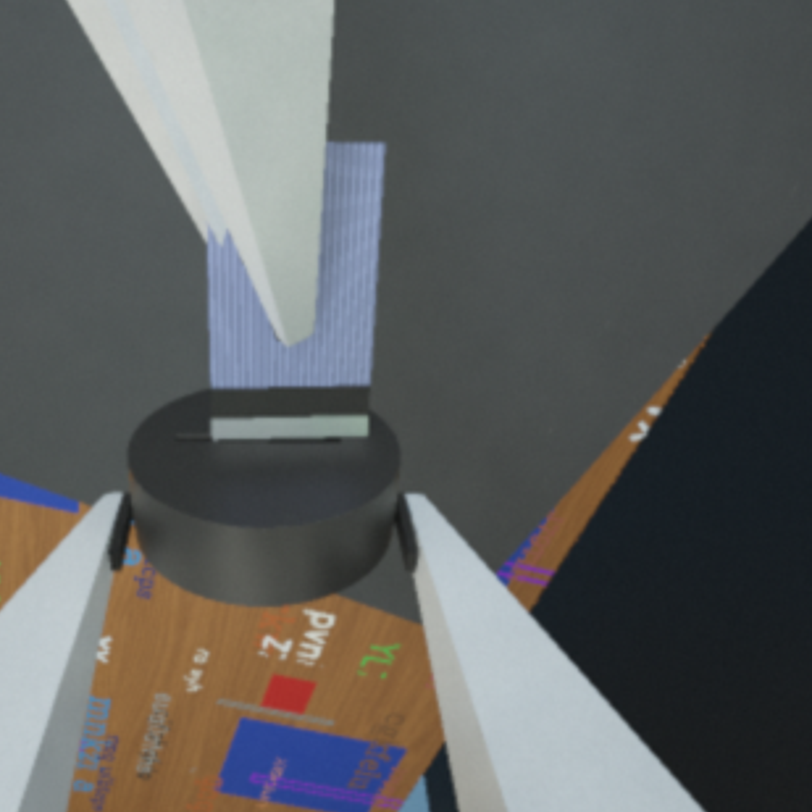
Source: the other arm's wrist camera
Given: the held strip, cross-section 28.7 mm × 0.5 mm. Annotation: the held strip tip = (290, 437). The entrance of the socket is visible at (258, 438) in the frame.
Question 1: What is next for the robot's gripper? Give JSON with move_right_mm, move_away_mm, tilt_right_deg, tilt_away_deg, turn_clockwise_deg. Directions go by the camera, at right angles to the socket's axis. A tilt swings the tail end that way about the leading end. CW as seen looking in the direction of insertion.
{"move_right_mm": -5.9, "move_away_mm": -0.1, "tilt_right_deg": 0, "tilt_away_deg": -7, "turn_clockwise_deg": 4}
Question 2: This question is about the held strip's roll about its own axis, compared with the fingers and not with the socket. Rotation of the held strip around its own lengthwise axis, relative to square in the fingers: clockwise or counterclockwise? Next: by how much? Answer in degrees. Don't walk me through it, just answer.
clockwise, 23°
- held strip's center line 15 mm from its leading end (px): (291, 359)
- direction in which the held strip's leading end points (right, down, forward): [-0.01, 0.94, 0.34]
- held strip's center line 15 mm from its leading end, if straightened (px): (291, 363)
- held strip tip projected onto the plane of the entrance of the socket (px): (290, 438)
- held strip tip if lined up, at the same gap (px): (258, 437)
